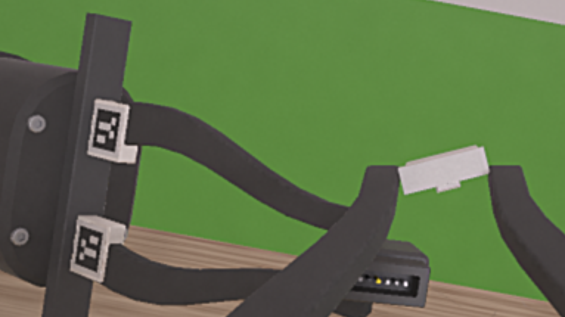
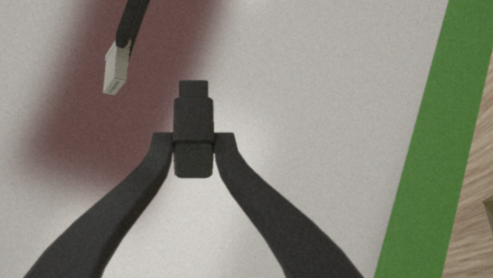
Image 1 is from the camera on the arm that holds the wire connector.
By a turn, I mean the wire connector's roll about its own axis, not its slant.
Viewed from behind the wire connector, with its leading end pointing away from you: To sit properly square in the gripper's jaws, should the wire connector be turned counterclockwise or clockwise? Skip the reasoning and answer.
clockwise

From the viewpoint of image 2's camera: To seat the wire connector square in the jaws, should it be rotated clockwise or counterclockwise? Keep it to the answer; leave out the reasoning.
counterclockwise
